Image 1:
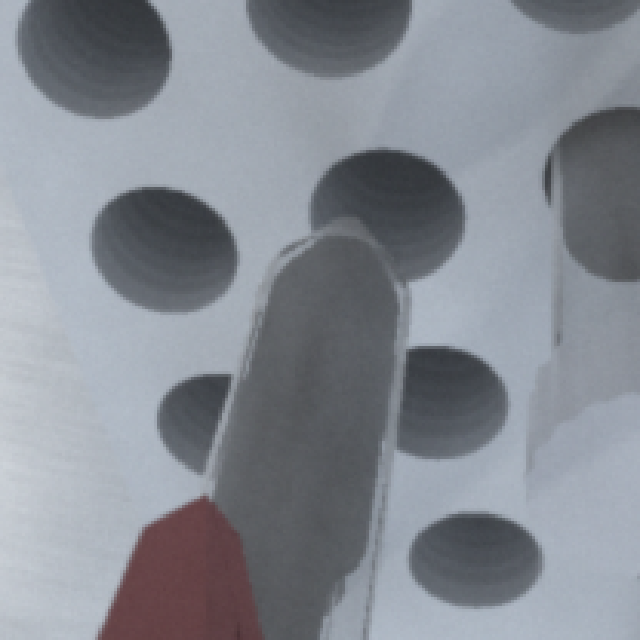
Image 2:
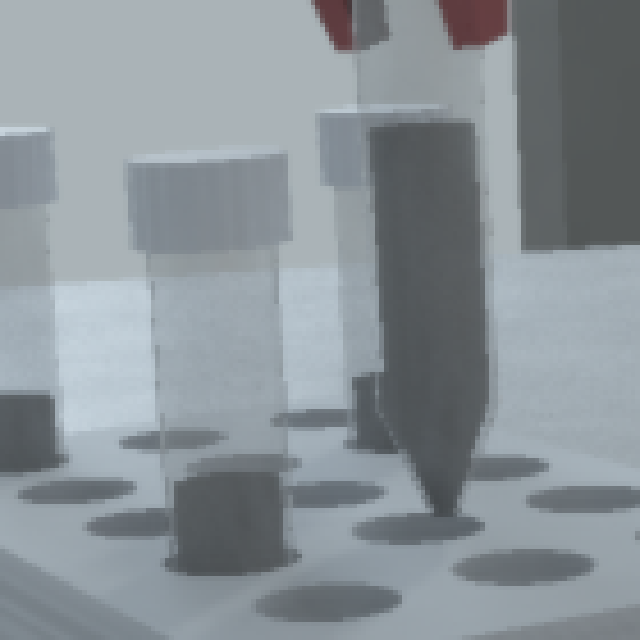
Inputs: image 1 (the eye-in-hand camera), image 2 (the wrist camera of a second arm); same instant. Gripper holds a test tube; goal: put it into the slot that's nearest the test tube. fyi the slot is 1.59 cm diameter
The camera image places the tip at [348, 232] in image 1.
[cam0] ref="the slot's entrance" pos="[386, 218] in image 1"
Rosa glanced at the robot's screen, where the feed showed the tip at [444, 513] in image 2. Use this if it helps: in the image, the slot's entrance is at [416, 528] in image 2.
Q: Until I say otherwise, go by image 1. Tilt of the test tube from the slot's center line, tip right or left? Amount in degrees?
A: Left, 1°
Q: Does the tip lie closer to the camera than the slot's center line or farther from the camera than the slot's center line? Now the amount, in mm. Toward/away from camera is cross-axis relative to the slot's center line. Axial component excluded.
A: Farther, 1.7 mm
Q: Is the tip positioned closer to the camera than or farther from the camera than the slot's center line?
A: Farther
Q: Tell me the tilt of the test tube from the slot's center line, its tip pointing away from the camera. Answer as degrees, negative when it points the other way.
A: 1
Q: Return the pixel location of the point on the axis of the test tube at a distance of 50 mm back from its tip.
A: [279, 568]
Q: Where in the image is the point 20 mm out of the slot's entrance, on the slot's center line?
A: [366, 331]
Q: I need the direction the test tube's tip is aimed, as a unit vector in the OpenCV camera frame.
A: [0.19, -0.40, 0.90]
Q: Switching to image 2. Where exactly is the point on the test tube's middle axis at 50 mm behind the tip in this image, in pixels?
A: [420, 90]
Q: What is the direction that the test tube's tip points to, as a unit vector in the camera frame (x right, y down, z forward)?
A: [0.07, 0.97, 0.23]
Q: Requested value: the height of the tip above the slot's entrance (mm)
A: 1.2 mm
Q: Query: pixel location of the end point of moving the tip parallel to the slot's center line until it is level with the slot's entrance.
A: [444, 522]
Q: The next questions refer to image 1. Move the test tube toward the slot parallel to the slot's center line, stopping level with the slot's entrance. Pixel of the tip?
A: [349, 226]
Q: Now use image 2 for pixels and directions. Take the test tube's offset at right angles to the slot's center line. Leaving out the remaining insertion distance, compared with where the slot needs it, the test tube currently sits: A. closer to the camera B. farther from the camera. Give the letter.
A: B
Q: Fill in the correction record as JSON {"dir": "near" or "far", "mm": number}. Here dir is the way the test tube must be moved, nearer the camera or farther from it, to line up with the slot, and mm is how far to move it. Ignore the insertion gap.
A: {"dir": "near", "mm": 2.1}
